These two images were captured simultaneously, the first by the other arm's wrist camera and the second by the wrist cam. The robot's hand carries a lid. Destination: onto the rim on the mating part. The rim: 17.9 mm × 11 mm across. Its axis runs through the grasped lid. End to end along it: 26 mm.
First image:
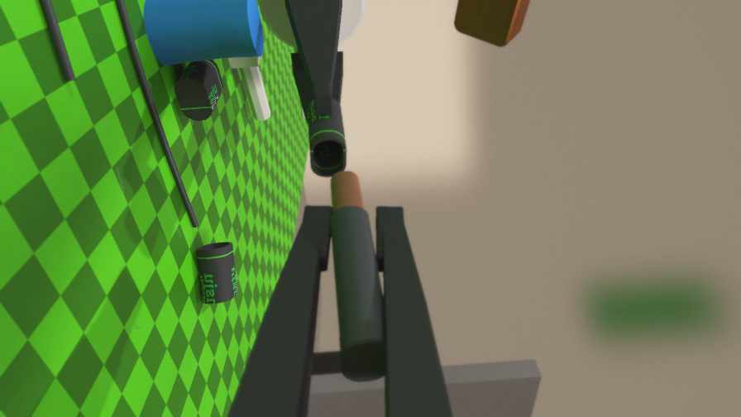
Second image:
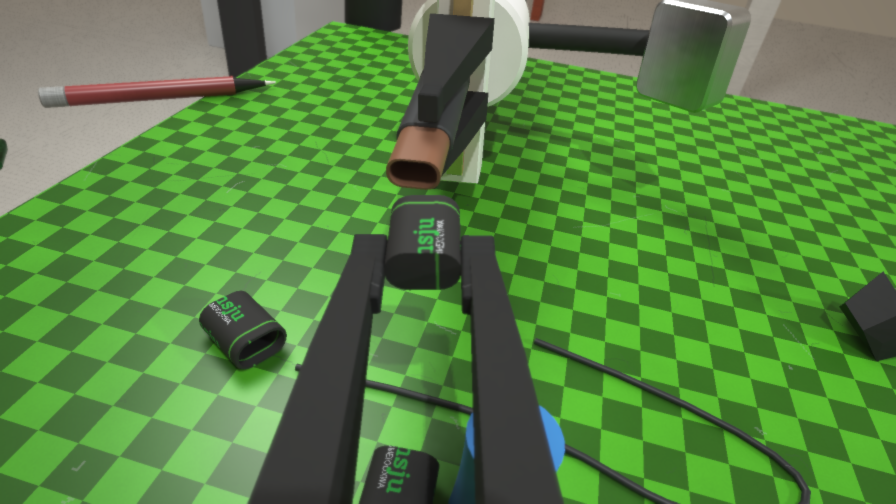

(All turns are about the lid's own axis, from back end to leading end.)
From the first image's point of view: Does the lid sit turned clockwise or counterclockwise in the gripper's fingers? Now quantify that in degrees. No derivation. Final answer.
1° clockwise
